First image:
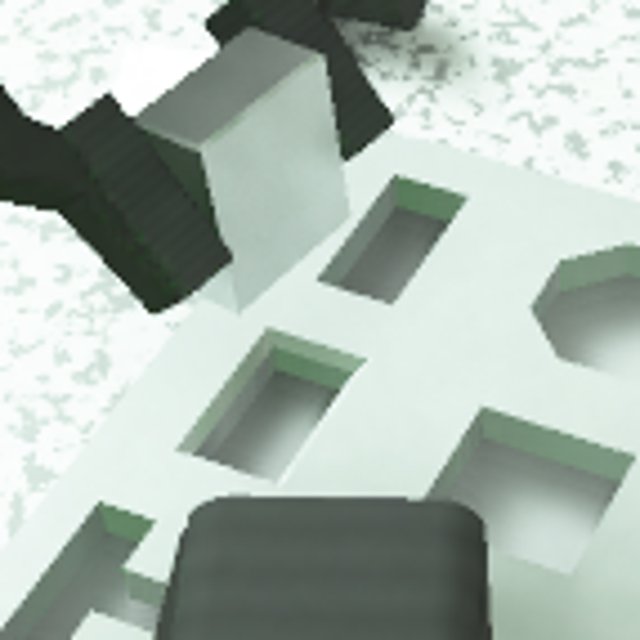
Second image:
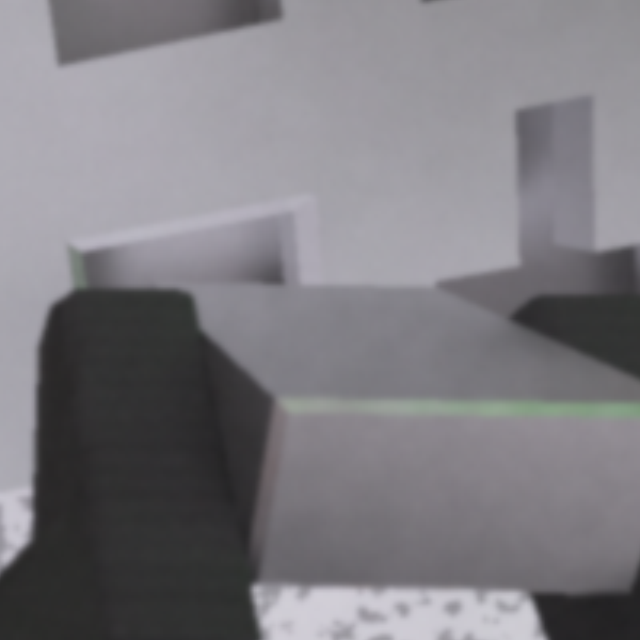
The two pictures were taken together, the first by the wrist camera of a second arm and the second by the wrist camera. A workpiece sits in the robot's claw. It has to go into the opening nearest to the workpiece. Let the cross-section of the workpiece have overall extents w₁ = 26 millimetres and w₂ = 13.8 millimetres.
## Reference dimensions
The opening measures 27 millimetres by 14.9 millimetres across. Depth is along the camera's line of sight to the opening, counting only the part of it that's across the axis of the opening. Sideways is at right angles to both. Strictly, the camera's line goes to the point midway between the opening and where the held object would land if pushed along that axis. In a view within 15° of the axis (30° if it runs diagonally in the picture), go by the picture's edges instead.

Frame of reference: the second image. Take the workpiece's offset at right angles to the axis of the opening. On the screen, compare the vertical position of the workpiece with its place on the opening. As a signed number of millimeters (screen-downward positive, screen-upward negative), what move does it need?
-1.2 mm

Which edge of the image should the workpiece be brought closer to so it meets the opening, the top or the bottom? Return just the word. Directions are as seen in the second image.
top

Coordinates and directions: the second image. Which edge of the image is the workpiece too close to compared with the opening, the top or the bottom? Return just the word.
bottom

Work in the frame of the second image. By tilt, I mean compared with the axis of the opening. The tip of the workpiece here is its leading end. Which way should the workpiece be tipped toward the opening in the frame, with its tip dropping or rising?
dropping

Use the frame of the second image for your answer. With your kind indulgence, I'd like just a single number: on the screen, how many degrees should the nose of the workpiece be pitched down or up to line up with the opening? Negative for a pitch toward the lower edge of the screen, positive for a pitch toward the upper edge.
-4°

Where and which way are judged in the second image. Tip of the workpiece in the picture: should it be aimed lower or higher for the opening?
lower

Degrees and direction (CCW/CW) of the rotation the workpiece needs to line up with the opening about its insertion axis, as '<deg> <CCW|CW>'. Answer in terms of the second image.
12 CCW

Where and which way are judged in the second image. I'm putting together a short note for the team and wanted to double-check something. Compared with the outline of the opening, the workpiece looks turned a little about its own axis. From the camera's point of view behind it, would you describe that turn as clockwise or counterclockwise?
Clockwise

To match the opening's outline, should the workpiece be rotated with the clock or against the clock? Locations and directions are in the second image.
against

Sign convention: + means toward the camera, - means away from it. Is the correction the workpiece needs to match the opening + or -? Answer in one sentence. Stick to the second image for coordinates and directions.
The correction is -.

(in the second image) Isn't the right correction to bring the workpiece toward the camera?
No

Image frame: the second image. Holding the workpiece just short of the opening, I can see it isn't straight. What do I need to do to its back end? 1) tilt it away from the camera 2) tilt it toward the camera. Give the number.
2
